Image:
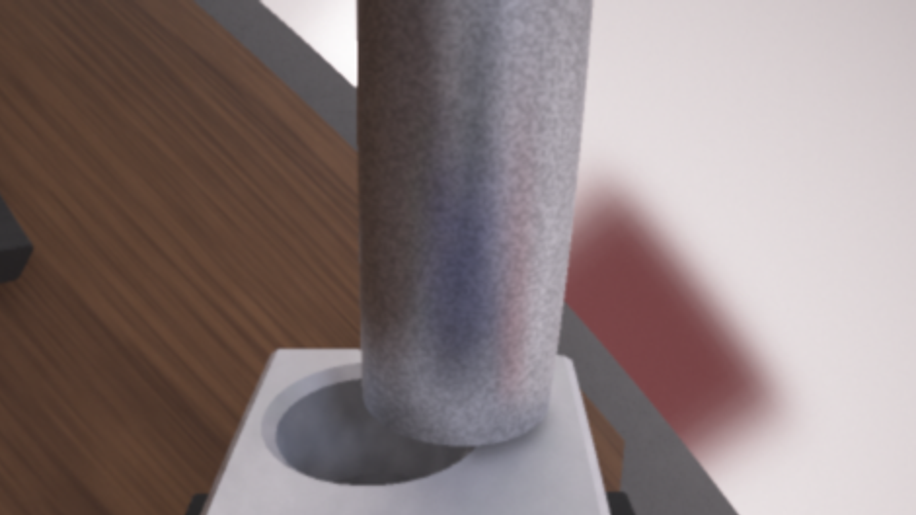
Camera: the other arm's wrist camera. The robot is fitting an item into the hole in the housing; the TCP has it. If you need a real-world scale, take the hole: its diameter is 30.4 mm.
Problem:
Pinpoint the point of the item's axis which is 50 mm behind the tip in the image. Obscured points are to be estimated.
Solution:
(472, 64)
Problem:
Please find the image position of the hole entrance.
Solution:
(373, 415)
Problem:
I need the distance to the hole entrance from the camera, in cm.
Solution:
11.1 cm
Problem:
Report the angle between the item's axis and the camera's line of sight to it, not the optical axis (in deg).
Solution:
59°
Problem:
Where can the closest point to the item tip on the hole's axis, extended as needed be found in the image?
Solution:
(373, 409)
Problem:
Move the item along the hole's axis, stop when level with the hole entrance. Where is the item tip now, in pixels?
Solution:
(456, 397)
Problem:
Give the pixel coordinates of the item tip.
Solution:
(456, 391)
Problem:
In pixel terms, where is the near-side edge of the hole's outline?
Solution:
(368, 476)
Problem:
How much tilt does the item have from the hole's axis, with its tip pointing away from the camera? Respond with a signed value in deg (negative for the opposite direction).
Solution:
0
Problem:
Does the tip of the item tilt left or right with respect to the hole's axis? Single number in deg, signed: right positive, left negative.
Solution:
-1
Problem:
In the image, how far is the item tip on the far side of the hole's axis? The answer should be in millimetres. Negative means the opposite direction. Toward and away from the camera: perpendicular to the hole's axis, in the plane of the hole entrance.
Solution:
+5.1
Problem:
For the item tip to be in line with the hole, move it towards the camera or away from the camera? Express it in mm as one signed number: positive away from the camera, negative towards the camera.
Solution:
-5.1
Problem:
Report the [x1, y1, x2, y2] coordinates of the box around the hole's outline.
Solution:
[274, 367, 472, 476]
